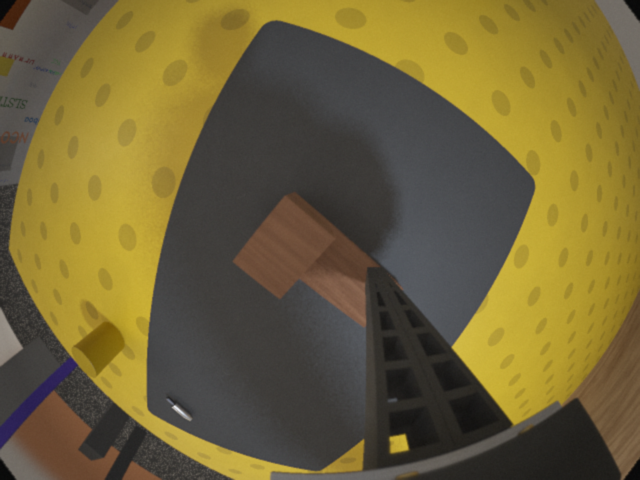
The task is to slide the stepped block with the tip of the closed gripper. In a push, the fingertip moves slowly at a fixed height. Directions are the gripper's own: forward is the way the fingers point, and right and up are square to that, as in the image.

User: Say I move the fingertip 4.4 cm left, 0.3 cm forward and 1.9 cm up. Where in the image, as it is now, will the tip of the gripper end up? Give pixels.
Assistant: (300, 245)

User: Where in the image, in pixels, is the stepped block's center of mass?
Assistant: (309, 252)

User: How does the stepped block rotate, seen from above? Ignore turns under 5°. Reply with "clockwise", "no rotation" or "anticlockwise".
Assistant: no rotation

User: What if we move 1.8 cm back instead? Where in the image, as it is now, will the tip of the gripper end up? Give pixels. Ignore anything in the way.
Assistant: (380, 293)

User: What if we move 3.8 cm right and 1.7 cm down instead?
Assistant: (423, 295)

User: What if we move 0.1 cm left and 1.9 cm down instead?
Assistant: (368, 301)

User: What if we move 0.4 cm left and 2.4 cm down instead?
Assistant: (362, 307)
